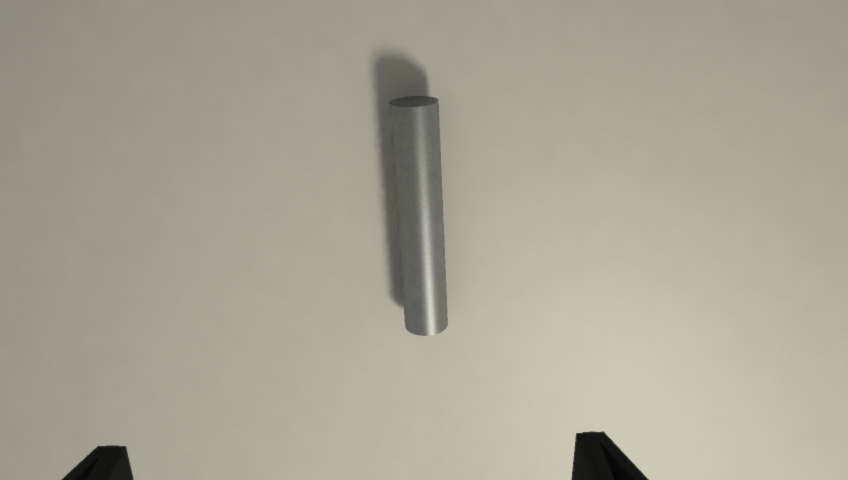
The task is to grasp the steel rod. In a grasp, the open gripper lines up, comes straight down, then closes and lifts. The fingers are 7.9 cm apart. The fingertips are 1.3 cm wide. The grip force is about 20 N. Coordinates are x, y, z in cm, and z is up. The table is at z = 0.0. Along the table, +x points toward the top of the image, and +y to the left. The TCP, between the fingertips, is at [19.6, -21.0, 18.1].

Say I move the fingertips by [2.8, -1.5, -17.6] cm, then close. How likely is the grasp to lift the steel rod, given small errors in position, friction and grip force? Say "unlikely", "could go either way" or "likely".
likely

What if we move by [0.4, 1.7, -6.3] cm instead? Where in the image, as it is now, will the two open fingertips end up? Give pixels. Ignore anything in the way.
[148, 289] and [454, 282]

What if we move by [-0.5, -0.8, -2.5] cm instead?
[215, 411] and [581, 401]

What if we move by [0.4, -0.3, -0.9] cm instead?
[161, 422] and [577, 410]

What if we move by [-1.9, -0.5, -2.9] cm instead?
[214, 448] and [559, 438]
